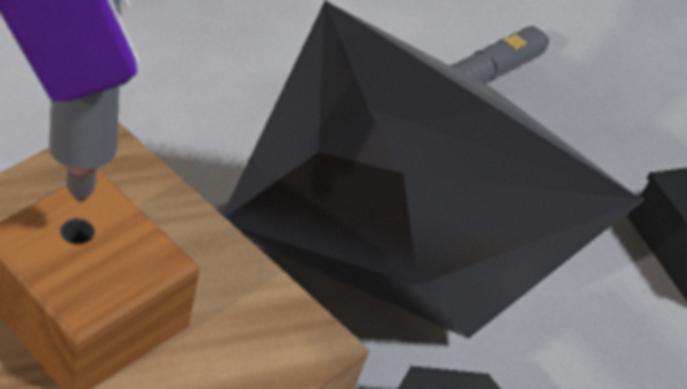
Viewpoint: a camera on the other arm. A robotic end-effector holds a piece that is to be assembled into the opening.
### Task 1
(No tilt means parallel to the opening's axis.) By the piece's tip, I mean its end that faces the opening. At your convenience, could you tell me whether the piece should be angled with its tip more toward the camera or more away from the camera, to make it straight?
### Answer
Away

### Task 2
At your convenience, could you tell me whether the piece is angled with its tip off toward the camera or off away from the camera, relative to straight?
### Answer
Toward

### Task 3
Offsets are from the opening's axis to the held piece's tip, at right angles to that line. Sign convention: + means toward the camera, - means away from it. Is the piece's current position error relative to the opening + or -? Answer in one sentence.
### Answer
The error is +.

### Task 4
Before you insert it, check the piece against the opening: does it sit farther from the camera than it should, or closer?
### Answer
Closer

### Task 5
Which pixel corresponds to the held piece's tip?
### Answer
(80, 198)

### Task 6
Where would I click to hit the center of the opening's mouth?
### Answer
(77, 231)

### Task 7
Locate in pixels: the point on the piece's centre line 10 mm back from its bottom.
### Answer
(82, 146)

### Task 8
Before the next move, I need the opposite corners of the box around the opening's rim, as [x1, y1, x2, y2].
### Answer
[61, 219, 93, 243]

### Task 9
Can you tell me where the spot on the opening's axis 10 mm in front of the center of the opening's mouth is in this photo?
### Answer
(80, 187)

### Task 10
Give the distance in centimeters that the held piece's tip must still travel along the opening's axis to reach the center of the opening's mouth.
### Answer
0.88 cm

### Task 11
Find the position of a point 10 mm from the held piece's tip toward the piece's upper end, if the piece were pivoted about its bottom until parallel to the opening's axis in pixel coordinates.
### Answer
(83, 150)

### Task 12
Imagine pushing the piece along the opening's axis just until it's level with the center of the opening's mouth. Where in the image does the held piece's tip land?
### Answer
(78, 236)

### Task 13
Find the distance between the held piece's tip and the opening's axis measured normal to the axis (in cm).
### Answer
0.10
